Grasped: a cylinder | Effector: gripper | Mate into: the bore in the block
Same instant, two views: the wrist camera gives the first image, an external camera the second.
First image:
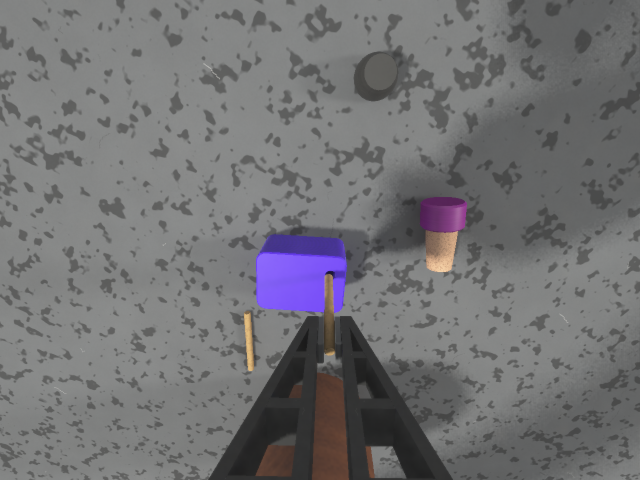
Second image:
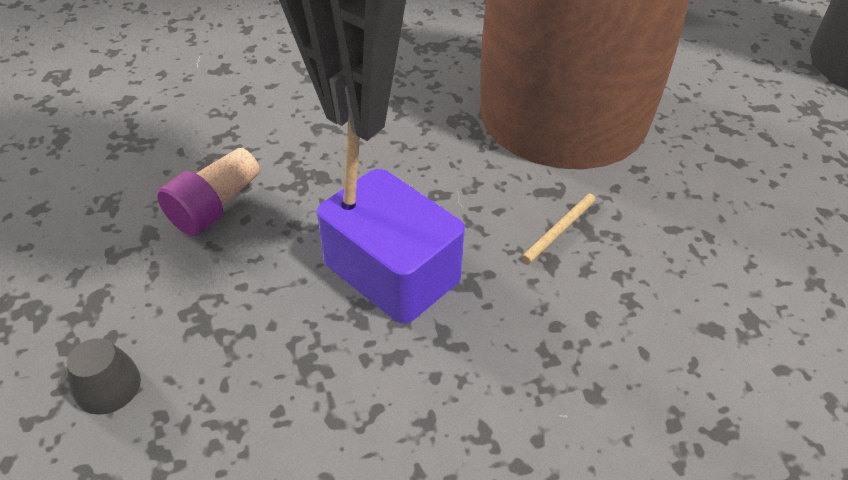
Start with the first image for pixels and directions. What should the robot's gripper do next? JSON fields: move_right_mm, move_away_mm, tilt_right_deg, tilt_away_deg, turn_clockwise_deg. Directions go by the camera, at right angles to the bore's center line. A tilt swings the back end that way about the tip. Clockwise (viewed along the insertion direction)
{"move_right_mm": 0.9, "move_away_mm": 0.2, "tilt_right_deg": 0, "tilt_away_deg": -10, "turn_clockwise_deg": 0}
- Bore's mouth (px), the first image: [330, 275]
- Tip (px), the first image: [328, 277]
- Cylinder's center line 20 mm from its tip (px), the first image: [328, 303]
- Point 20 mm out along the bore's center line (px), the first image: [330, 295]
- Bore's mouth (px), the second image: [348, 204]
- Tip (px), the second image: [349, 201]
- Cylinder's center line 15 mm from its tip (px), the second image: [351, 167]
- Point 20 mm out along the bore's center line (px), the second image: [344, 163]
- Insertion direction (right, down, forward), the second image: [-0.02, 0.68, 0.73]
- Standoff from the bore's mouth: 0.22 cm
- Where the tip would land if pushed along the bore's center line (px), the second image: [349, 205]
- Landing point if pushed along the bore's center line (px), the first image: [328, 275]
